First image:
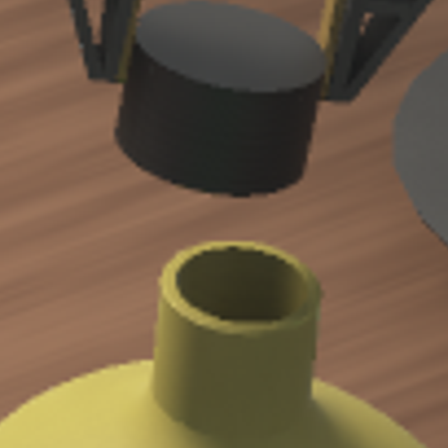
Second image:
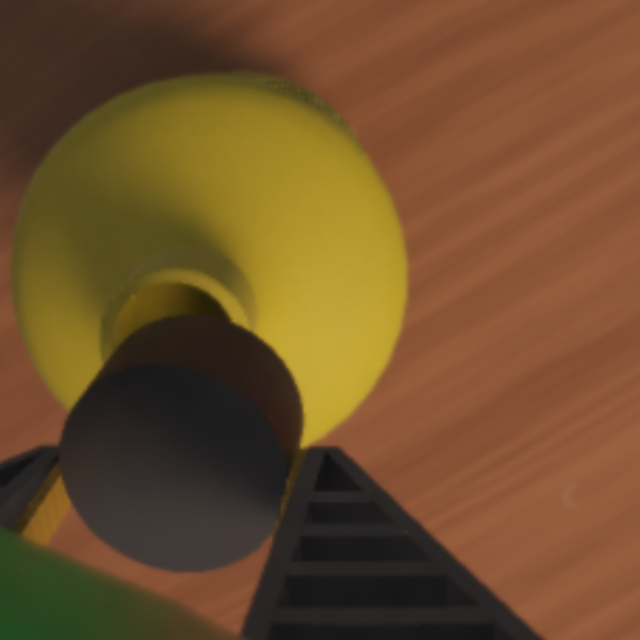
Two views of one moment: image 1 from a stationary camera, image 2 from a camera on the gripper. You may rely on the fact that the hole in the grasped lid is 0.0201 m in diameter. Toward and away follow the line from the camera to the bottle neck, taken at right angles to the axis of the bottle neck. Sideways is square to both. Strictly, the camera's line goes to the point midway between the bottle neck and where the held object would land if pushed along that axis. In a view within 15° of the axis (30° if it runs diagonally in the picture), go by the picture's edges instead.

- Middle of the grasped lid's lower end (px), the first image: (209, 150)
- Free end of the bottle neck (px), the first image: (241, 284)
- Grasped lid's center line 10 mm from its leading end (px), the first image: (224, 76)
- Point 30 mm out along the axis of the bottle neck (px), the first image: (262, 77)
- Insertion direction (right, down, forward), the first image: [-0.03, 0.89, 0.46]
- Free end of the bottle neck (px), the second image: (174, 344)
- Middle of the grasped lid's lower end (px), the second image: (199, 412)
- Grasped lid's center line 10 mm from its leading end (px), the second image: (180, 454)
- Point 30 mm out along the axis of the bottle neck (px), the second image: (135, 426)
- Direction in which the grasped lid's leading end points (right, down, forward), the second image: [0.01, -0.33, 0.94]
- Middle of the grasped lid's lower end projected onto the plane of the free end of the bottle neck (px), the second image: (214, 366)
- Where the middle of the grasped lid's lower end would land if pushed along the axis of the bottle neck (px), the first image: (198, 270)

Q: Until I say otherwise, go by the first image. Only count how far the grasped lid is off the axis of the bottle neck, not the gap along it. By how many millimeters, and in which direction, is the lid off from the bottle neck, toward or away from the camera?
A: 2.1 mm away from the camera

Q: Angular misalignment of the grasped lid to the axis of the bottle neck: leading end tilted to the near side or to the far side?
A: Near side

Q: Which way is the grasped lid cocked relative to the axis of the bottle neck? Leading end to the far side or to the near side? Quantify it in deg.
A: Near side, 7°

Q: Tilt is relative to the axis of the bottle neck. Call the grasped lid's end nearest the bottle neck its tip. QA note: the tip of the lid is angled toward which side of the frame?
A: Left

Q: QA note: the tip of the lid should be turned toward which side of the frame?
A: Right
